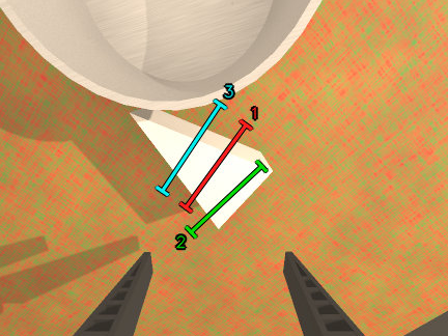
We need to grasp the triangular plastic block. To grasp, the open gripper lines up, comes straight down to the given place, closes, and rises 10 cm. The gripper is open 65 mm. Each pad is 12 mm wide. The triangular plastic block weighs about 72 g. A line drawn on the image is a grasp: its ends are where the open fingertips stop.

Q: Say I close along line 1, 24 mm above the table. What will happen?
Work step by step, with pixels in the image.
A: Open fingertips: (185, 207) and (246, 125)
Way in: clear.
The fingers overlap it by 20 mm from their tips.
Width at the pads: 37 mm
Once gripped, the pads press on it about 15° from head-on.
Weight: about 72 g
Center of mass: (210, 163), 4 mm horizontally from the middle of where it's gripped
The pads can hold that.
Answer: It's held firmly, and lifts cleanly.
